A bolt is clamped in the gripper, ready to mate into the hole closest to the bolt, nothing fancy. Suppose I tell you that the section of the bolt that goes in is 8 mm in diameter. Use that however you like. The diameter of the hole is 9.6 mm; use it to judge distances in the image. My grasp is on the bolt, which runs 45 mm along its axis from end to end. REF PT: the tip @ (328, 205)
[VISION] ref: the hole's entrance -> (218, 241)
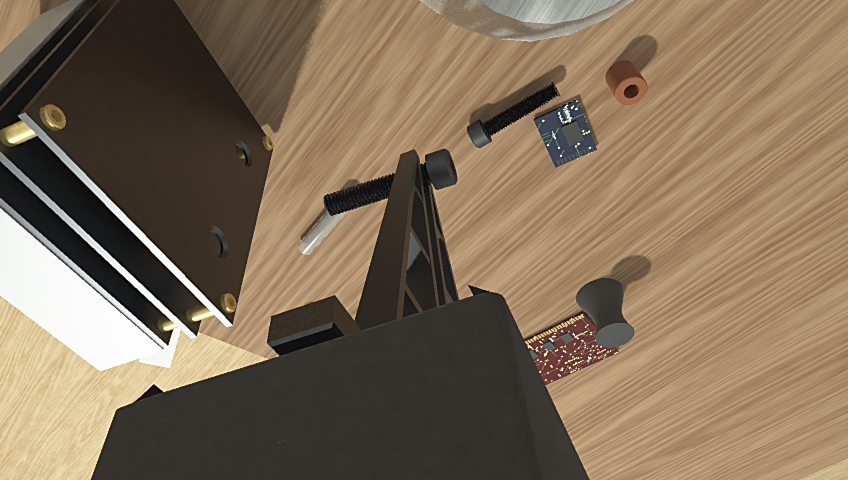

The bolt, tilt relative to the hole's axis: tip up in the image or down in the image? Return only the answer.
up
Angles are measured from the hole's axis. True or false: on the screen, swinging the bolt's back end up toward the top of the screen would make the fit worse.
False
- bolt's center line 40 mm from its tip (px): (436, 170)
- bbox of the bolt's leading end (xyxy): [323, 195, 333, 216]
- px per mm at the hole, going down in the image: 2.8
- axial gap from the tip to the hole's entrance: 43.7 mm
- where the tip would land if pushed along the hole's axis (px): (220, 244)
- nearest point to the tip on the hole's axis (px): (326, 202)
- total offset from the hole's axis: 1.5 mm
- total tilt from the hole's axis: 2.2°
